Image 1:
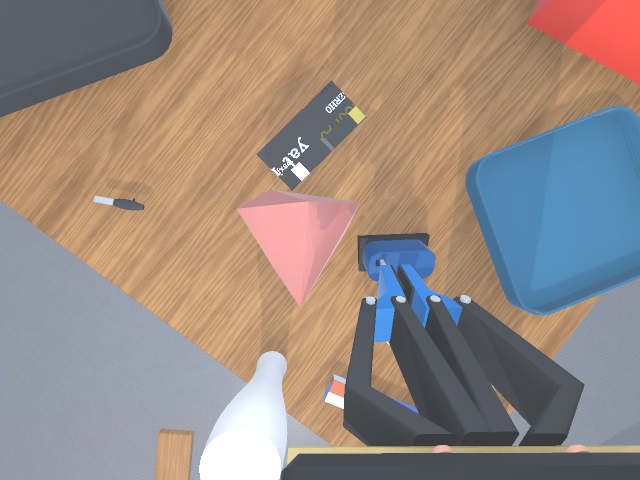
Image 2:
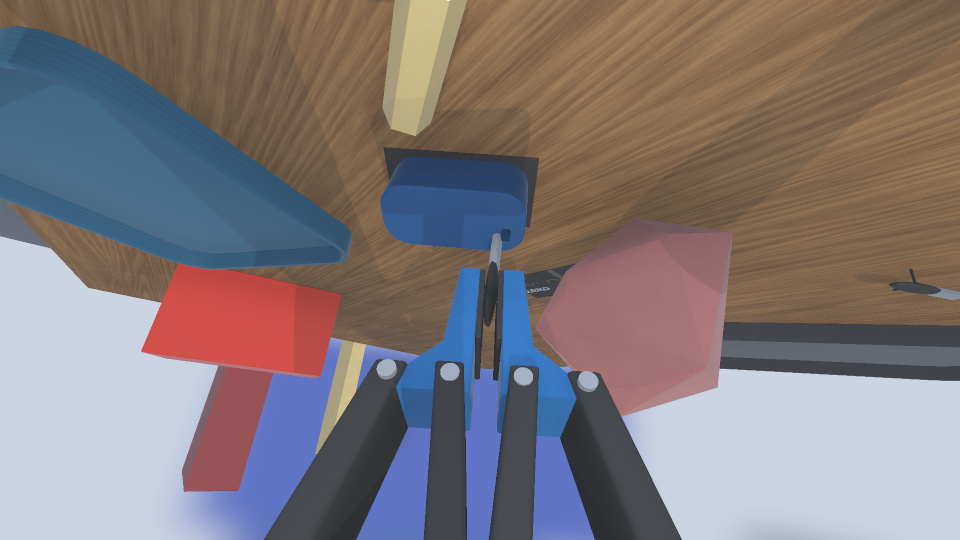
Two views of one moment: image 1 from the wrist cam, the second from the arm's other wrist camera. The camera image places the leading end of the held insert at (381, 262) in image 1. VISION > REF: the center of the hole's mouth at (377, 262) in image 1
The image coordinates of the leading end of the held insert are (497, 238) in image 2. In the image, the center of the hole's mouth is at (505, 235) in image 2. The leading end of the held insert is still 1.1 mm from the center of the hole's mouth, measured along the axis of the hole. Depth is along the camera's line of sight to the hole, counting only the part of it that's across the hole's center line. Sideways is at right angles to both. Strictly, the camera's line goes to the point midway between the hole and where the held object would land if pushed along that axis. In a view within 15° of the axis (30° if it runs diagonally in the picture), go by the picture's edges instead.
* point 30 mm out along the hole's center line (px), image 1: (390, 285)
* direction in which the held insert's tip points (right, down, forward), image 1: [-0.05, -0.41, 0.91]
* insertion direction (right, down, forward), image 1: [-0.05, -0.42, 0.90]
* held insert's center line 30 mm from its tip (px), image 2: (490, 299)
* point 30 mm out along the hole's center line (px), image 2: (498, 295)
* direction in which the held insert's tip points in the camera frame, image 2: [0.11, -0.71, 0.69]
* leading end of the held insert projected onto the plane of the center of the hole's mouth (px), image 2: (497, 237)
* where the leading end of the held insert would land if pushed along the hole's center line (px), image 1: (381, 261)
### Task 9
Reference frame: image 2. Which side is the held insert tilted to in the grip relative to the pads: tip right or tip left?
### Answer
right
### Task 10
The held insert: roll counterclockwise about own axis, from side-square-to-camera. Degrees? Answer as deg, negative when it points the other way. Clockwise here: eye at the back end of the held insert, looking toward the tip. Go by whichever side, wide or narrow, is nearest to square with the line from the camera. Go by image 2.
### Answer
16
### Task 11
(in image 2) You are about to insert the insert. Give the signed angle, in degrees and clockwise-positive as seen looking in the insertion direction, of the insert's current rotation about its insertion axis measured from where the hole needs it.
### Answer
-14°
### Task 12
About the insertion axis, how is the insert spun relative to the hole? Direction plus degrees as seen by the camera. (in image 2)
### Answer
CCW 14°
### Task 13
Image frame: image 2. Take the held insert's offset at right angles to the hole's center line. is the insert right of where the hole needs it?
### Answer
no
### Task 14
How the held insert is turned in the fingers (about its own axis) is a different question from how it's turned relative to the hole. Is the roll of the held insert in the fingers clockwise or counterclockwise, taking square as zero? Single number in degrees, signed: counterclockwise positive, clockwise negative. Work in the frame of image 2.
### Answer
14
